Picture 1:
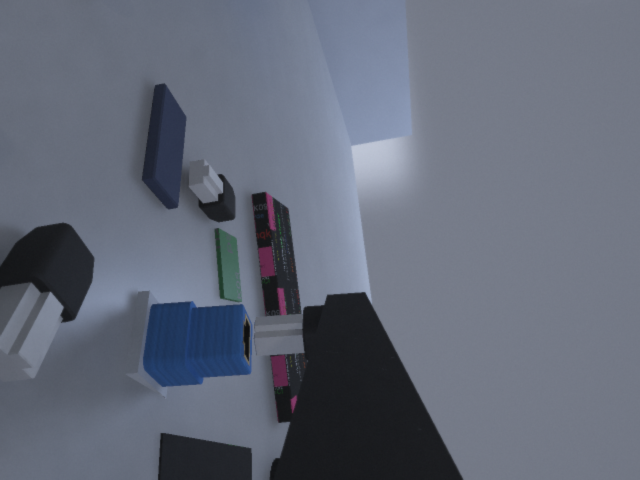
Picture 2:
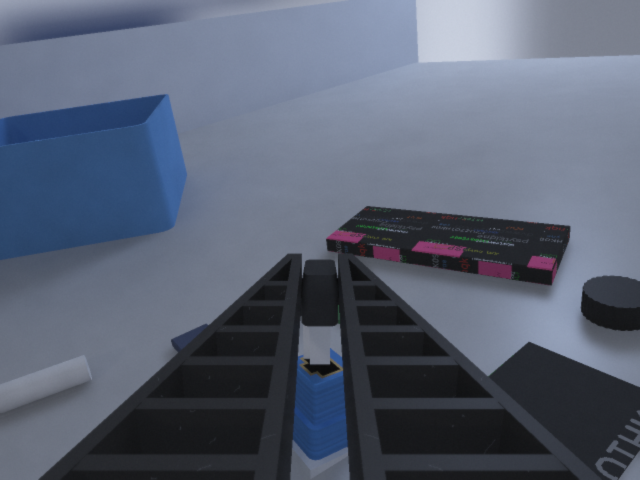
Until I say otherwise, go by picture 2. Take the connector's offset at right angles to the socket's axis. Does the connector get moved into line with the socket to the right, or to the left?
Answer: right
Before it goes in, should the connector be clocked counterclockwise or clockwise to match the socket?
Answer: counterclockwise
